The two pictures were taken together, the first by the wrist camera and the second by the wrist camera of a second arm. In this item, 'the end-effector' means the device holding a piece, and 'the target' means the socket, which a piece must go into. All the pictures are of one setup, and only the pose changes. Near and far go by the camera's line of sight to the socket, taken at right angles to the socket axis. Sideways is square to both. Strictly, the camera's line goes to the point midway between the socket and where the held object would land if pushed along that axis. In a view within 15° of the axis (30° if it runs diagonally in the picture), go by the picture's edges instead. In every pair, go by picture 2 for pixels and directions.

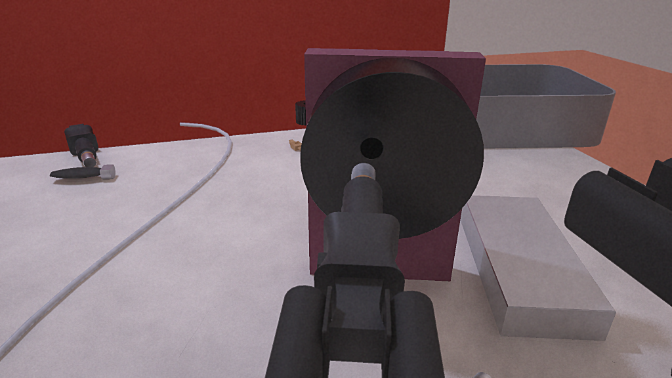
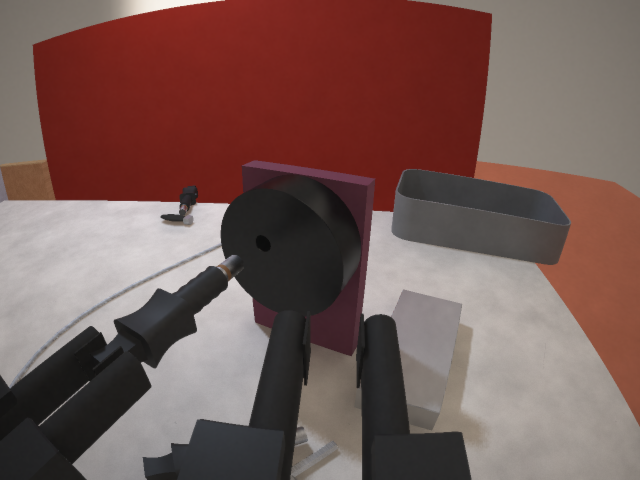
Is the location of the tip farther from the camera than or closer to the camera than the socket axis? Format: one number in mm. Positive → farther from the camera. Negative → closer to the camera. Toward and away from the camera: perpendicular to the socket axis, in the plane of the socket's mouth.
4.4
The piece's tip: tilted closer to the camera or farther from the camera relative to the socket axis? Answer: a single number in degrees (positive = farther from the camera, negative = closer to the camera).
0
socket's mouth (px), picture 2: (262, 243)
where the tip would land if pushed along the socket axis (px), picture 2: (258, 246)
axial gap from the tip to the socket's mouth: 23.5 mm

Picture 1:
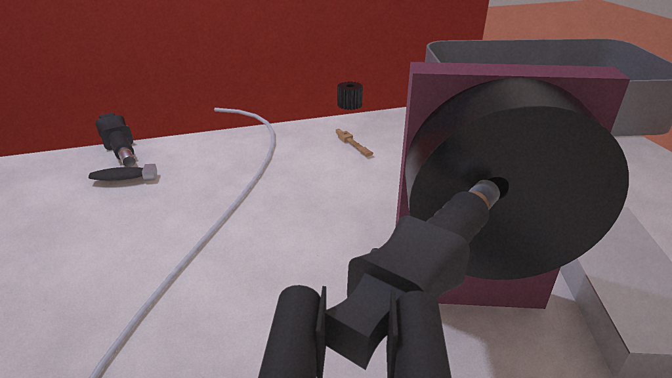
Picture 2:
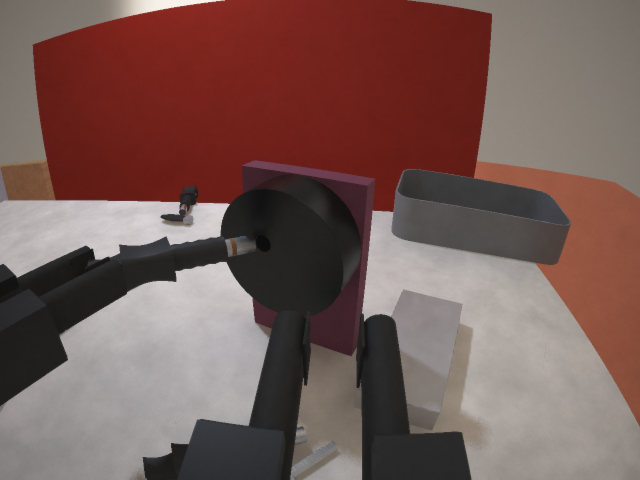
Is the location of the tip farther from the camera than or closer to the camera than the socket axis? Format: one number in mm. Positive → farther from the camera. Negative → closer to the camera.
2.7
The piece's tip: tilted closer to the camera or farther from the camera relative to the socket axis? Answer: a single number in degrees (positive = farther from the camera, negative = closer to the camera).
-23
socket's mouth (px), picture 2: (262, 243)
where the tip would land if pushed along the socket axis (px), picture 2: (256, 240)
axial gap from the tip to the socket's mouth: 4.3 mm

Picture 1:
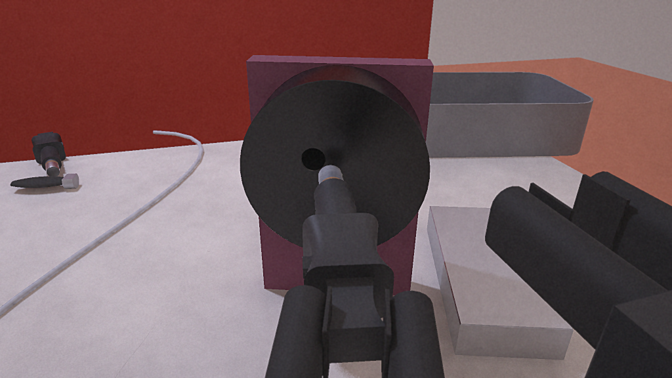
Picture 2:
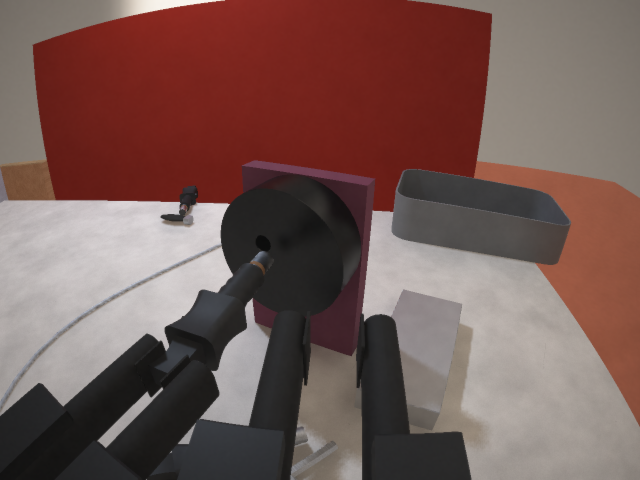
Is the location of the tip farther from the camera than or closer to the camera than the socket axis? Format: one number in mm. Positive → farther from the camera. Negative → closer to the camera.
-4.4
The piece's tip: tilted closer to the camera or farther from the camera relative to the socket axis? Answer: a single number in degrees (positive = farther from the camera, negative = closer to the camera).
6
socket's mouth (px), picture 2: (262, 243)
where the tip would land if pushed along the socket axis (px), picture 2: (274, 250)
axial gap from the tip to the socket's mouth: 11.0 mm

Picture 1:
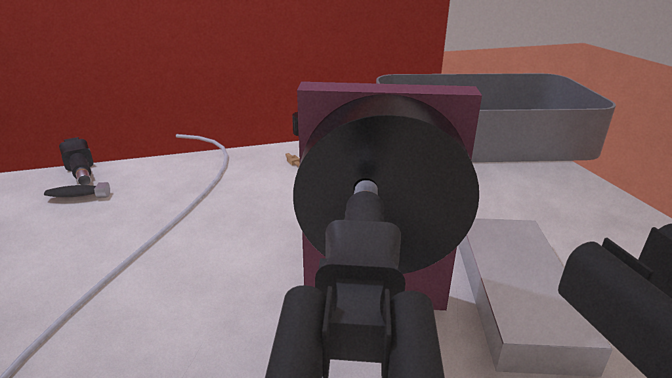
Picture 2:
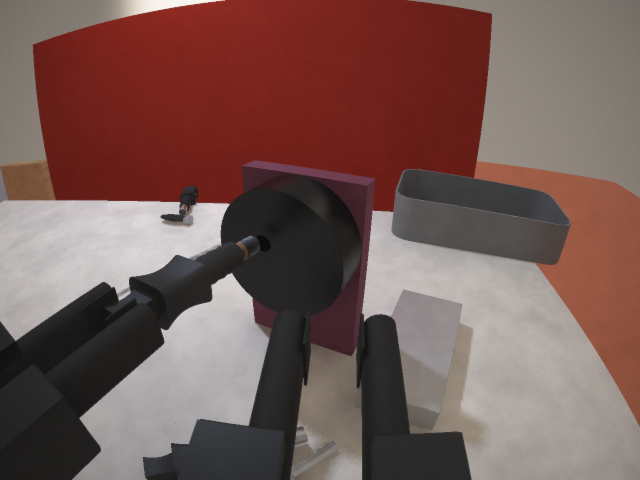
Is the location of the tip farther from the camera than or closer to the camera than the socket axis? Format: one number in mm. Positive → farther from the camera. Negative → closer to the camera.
-3.6
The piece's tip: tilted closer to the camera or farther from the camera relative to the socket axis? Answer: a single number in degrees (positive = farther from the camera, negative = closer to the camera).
4
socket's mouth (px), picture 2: (262, 243)
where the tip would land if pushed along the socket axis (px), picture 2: (262, 237)
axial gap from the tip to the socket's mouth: 11.0 mm

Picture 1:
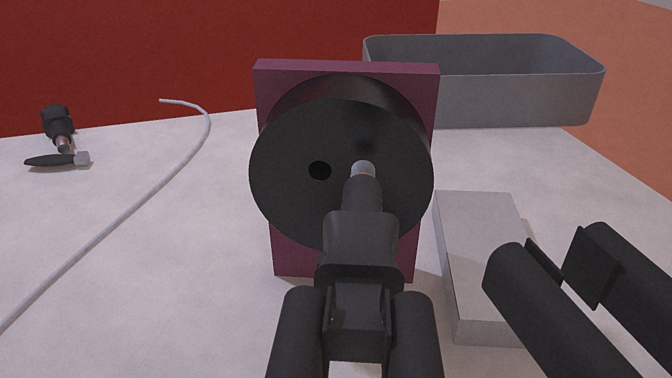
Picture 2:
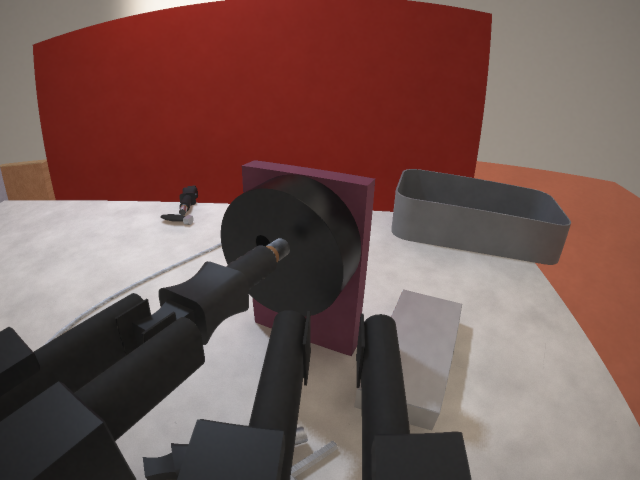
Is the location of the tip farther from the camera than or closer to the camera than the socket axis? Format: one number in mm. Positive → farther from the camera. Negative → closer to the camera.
-21.2
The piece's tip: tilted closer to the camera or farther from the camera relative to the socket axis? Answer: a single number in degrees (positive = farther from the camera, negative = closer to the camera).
5
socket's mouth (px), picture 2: (262, 243)
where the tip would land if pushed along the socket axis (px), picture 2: (291, 239)
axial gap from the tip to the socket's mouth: 11.2 mm

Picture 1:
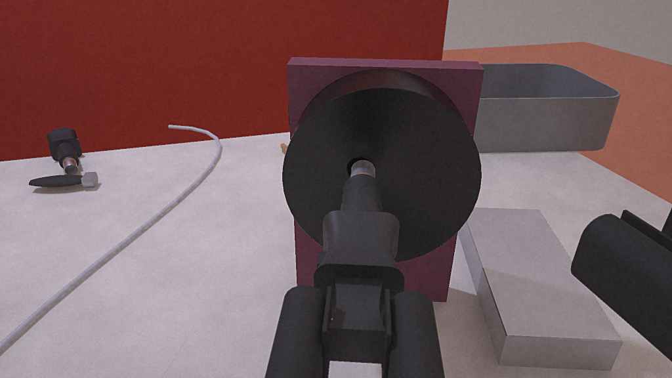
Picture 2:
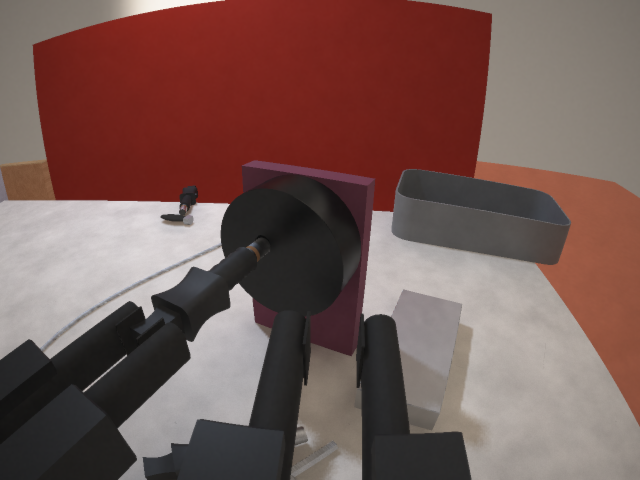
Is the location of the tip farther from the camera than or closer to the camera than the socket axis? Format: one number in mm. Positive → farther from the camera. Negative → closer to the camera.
-1.3
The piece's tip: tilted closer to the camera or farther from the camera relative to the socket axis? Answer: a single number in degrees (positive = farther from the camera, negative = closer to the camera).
0
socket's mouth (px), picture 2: (262, 243)
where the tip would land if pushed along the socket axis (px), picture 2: (264, 244)
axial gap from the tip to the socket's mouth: 1.4 mm
